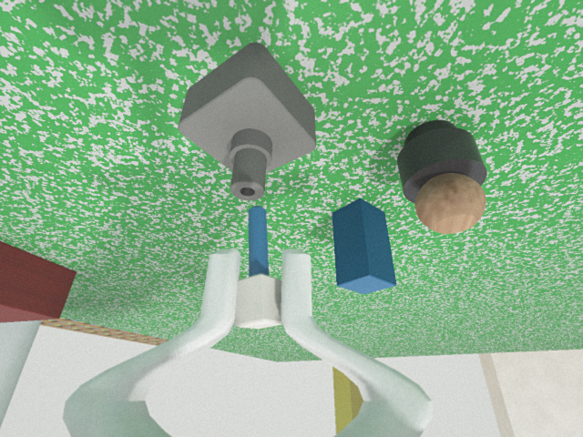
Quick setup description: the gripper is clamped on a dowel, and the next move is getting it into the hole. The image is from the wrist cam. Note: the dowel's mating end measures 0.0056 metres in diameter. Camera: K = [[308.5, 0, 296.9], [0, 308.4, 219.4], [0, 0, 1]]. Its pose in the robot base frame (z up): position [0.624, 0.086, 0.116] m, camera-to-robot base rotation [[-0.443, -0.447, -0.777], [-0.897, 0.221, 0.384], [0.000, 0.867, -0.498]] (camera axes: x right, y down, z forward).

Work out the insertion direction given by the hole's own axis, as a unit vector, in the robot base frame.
[0.00, 0.00, -1.00]
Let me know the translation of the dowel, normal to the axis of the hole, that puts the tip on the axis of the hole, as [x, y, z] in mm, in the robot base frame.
[-12.3, 13.7, 0.0]
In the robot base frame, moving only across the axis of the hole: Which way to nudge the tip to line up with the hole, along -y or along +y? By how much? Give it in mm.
+y, 13.7 mm
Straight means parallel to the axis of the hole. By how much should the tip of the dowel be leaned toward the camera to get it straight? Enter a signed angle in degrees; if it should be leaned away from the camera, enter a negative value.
-3°
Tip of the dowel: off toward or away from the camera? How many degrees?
Toward, 3°
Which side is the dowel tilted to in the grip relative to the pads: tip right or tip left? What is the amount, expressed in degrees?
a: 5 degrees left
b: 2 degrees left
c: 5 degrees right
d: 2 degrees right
a
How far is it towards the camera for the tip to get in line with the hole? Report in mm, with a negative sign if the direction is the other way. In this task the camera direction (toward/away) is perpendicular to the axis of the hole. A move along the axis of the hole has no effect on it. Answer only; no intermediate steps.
-18.1
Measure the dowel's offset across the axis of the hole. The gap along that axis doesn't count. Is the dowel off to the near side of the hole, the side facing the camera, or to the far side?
near
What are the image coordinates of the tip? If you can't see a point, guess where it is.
[257, 208]
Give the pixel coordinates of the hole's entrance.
[247, 191]
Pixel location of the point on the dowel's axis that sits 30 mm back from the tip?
[259, 307]
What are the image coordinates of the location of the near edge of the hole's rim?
[247, 187]
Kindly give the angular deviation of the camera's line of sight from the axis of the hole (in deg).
55 degrees
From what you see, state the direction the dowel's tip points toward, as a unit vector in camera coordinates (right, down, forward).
[-0.08, -0.89, 0.44]
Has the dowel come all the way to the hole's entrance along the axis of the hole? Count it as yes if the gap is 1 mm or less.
No
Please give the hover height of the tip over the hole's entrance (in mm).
18.4 mm
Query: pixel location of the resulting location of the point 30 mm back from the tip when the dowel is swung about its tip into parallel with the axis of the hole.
[249, 306]
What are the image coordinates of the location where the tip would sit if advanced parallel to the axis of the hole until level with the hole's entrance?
[260, 162]
